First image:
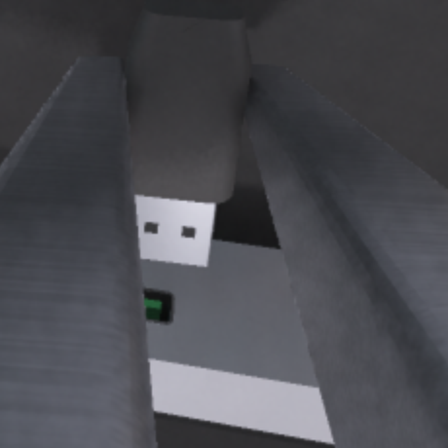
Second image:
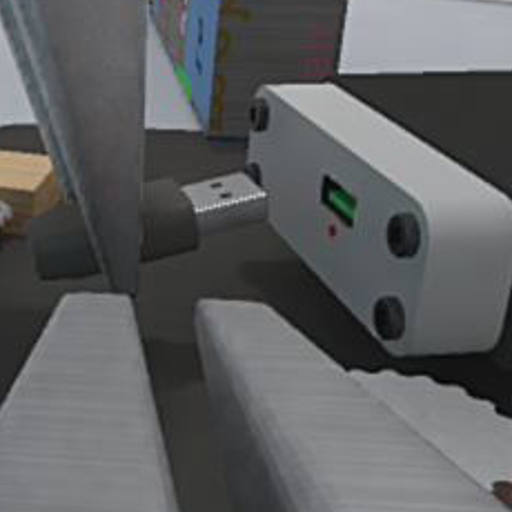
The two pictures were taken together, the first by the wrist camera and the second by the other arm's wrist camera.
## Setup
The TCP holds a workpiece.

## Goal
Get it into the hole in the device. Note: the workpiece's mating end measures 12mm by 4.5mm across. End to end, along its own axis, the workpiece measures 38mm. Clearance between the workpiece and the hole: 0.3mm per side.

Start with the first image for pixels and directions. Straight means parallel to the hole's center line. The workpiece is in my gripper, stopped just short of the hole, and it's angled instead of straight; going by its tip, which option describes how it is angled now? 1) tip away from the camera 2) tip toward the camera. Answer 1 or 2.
2
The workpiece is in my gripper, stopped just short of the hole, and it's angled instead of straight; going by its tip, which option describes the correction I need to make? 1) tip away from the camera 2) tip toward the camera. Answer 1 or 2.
1
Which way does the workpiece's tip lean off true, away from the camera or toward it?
Toward
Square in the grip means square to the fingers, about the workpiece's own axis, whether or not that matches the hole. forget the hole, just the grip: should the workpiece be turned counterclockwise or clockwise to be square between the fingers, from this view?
counterclockwise
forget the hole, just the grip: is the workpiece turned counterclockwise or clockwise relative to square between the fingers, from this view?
clockwise
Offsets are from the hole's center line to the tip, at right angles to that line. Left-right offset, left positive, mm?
-4.6 mm
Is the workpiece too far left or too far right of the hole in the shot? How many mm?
Right, 4.6 mm
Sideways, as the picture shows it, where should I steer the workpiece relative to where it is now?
Further left
